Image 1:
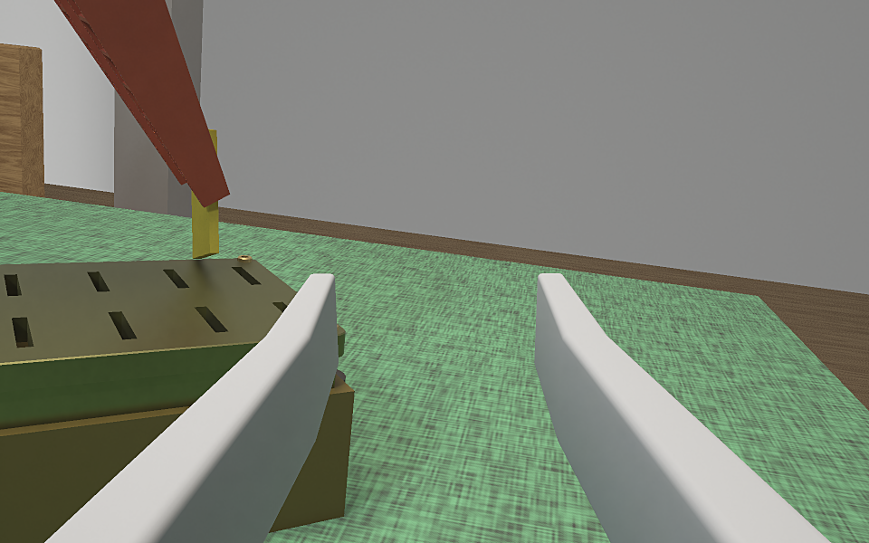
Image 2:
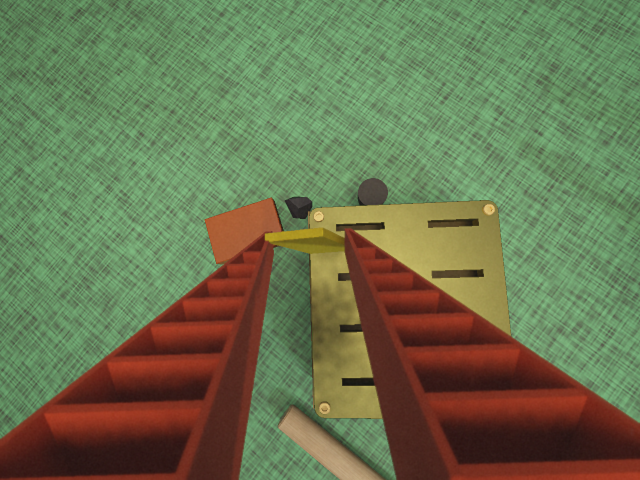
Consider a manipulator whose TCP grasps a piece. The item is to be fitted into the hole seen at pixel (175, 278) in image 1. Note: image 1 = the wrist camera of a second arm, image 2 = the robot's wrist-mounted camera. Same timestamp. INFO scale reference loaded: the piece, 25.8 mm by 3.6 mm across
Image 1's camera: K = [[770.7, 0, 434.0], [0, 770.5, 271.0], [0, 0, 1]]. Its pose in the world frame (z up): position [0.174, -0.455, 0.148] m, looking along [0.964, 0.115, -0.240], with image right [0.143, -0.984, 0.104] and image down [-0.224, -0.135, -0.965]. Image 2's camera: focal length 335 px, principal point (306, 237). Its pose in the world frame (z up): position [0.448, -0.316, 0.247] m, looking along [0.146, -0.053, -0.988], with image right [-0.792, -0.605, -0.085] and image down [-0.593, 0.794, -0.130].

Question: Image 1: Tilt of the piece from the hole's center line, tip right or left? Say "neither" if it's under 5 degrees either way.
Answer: neither
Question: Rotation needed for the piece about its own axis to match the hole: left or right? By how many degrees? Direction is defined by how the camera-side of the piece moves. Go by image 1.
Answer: 0 degrees
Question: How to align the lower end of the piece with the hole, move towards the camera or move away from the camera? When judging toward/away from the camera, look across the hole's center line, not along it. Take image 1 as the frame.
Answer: towards
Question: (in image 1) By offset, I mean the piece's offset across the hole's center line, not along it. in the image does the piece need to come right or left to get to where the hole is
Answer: left
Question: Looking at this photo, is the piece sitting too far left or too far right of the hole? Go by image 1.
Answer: It's sitting too far right.
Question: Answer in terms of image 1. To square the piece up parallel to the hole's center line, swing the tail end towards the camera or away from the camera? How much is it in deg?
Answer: towards, 19 degrees
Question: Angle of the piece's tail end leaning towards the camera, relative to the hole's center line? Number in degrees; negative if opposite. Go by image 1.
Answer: -19
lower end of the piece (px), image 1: (205, 256)
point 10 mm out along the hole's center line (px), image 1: (176, 252)
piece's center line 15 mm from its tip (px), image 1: (204, 218)
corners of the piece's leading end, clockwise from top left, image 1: (192, 258), (209, 253), (219, 253), (201, 258)
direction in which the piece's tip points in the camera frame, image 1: [0.03, 1.00, -0.06]
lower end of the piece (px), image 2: (332, 248)
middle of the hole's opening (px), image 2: (362, 276)
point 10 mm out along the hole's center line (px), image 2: (364, 276)
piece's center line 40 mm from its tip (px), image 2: (301, 237)
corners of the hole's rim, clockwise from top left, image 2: (337, 273), (387, 271), (387, 279), (338, 280)
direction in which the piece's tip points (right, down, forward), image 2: [0.40, 0.15, 0.90]
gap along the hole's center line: 4 mm
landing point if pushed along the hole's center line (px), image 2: (332, 249)
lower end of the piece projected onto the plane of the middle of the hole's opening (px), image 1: (205, 266)
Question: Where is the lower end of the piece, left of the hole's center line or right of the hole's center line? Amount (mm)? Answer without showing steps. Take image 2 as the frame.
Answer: left, 16 mm
